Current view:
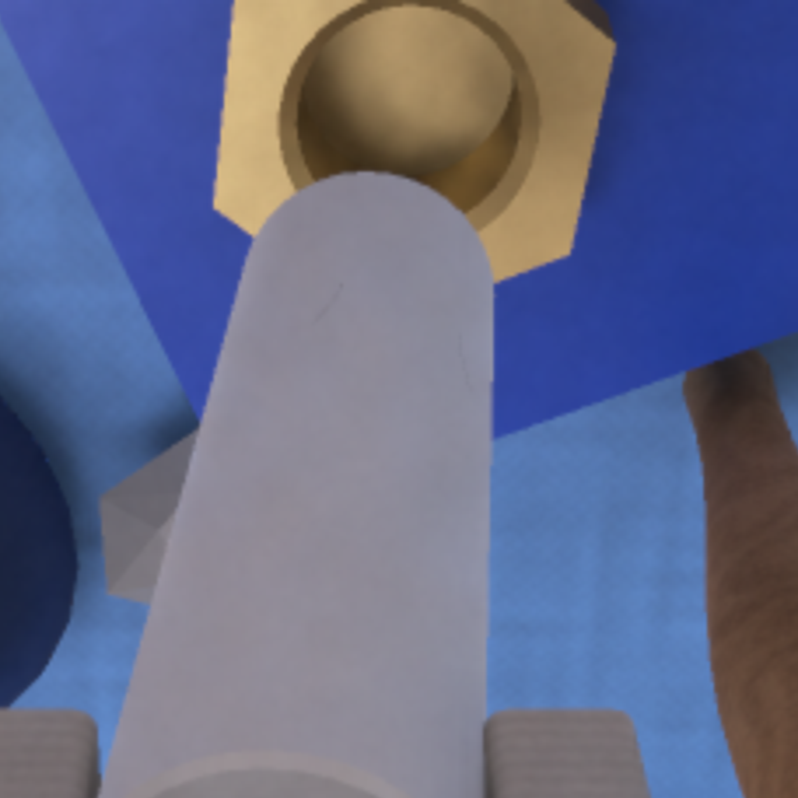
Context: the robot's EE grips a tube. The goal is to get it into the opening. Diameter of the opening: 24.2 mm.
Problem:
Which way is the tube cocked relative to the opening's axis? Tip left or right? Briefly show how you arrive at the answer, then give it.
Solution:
Tip at [367, 297]
50 mm back along its center line: [329, 560]
If it were straight, that would be at [362, 578]
The difference has a component of 33.6 px left
At about 13.32 px/mm, that's 33.6 / 13.32 = 2.5 mm
Its tail end leans asin(2.5 / 50) = 3° that way, so its tip points right
So: Right
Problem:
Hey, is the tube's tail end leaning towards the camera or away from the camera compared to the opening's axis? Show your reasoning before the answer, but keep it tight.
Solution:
Tip at [367, 297]
50 mm back along its center line: [329, 560]
If it were straight, that would be at [362, 578]
The difference has a component of 17.2 px towards the camera
At about 11.46 px/mm, that's 17.2 / 11.46 = 1.5 mm
Its tail end leans asin(1.5 / 50) = 2° that way, so its tip points away from the camera
So: Towards
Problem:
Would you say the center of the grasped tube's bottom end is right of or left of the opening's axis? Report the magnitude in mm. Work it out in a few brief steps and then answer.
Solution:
Tip at [367, 297], opening at [408, 128]
Gap along the axis ≈ 35.3 mm
Pushed straight in, it lands at [369, 158]
Its miss has a component of 39.4 px left
Scale that way ≈ 9.33 px/mm
Offset = 39.4 / 9.33 = 4.2 mm
So: Left, 4.2 mm
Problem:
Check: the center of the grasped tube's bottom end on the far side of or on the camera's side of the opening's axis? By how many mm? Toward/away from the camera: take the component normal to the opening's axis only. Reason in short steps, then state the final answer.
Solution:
Tip at [367, 297], opening at [408, 128]
Gap along the axis ≈ 35.3 mm
Pushed straight in, it lands at [369, 158]
Its miss has a component of 30.0 px away from the camera
Scale that way ≈ 9.25 px/mm
Offset = 30.0 / 9.25 = 3.2 mm
So: Far side, 3.2 mm
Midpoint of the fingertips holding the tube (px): [290, 774]
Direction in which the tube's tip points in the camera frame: [0.09, -0.61, 0.79]
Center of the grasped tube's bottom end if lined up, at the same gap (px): [412, 263]
